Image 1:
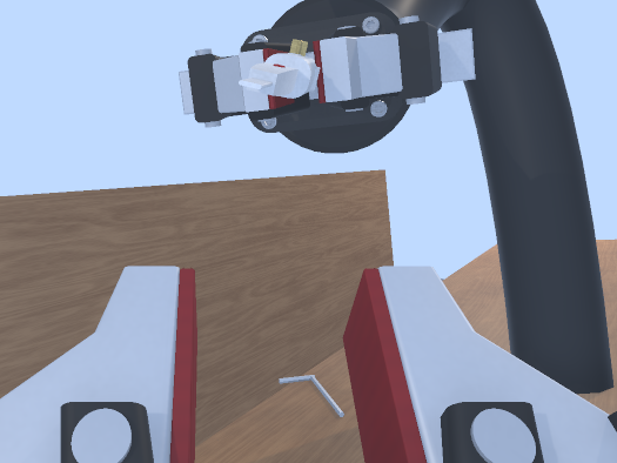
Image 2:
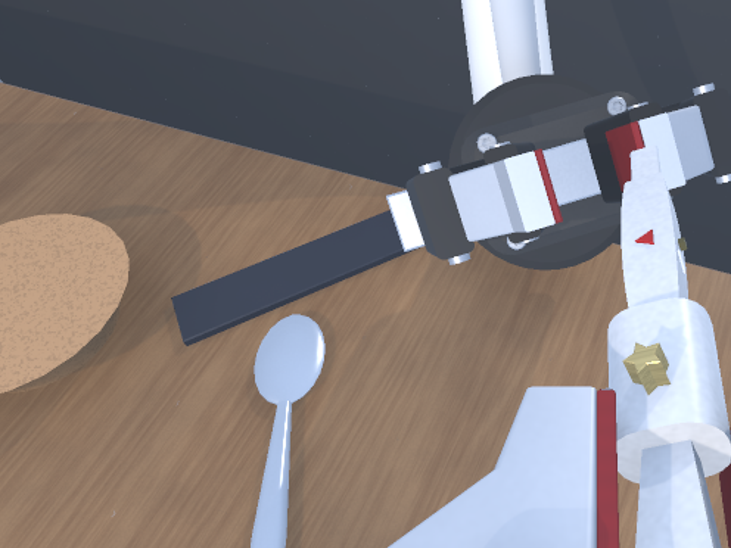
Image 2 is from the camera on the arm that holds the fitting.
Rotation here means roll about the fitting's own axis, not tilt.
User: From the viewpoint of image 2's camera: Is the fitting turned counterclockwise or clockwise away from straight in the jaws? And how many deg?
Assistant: Counterclockwise, 20°
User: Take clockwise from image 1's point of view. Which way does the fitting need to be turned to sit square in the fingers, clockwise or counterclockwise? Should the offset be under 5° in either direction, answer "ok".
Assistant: Counterclockwise
